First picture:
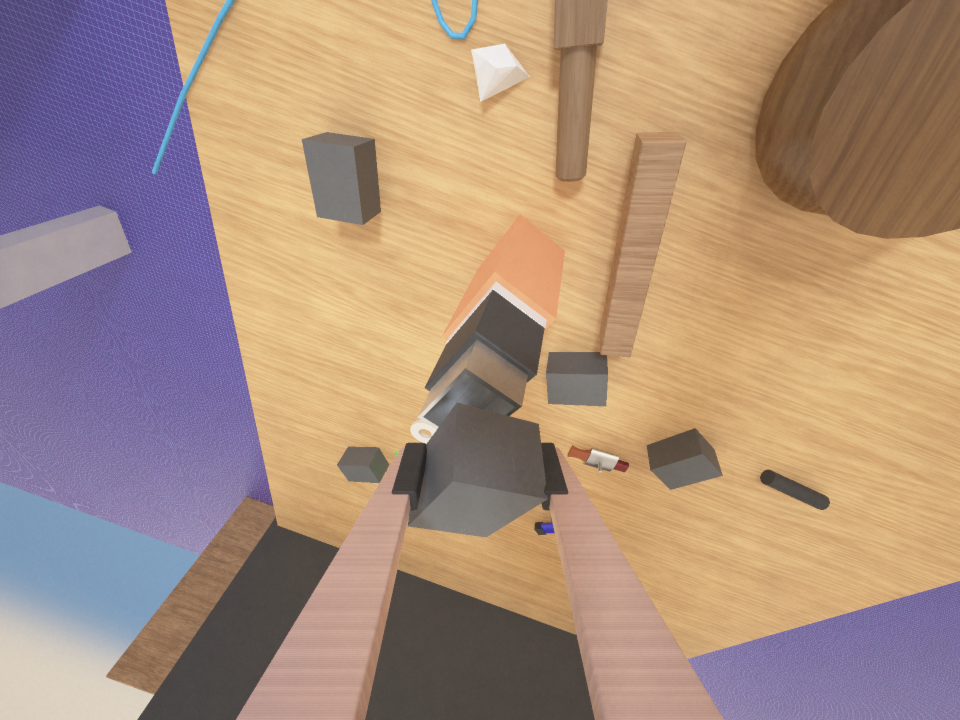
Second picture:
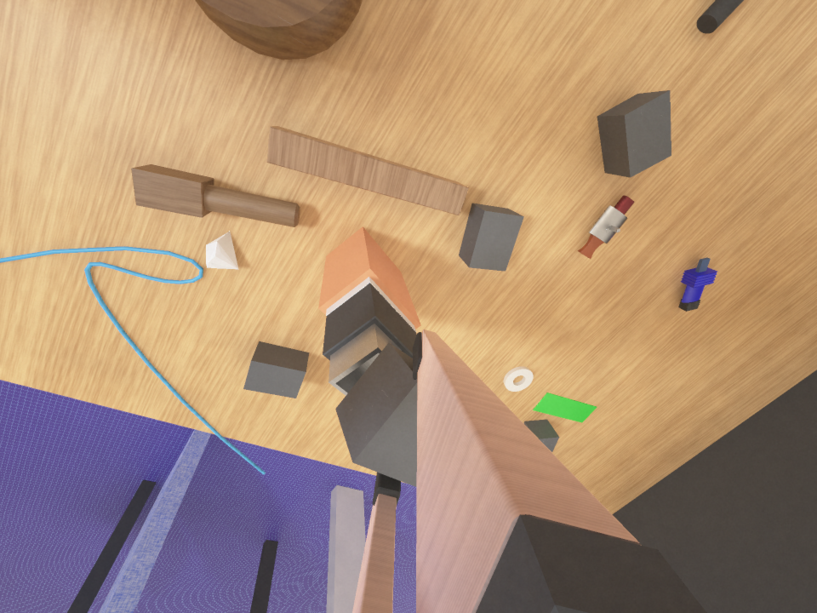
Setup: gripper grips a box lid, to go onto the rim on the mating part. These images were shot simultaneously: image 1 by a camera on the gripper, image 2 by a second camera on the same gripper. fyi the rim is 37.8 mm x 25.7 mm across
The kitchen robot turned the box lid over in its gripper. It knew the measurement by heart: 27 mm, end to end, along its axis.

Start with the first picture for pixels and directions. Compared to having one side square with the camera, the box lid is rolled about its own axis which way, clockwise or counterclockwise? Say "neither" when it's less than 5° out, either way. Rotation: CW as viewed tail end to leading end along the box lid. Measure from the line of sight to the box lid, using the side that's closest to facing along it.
clockwise

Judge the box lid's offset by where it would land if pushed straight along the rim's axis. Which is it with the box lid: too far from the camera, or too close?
Too far from the camera, 5.0 mm.

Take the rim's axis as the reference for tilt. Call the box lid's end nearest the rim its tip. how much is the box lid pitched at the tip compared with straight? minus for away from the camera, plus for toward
+7°

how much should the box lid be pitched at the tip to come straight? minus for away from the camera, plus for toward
-7°

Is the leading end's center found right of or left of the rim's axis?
right

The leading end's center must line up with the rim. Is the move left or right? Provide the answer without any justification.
left

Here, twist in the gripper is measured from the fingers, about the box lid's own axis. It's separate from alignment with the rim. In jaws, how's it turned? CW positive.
+25°

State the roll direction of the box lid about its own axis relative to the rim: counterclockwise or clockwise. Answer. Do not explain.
counterclockwise

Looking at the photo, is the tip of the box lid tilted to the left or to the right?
To the left.

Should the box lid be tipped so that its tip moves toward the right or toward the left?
Its tip should move toward the right.
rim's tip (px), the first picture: (466, 412)
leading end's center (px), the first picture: (473, 441)
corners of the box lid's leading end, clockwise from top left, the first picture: (456, 401), (538, 423), (485, 471), (416, 457)
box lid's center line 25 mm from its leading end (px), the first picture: (472, 507)
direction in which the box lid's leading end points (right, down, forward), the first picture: [0.00, -0.75, 0.66]
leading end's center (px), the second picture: (402, 398)
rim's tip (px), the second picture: (382, 390)
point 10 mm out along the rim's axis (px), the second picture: (384, 407)
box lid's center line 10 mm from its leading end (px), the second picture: (412, 413)
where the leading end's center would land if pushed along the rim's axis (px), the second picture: (399, 383)
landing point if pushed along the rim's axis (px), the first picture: (478, 424)
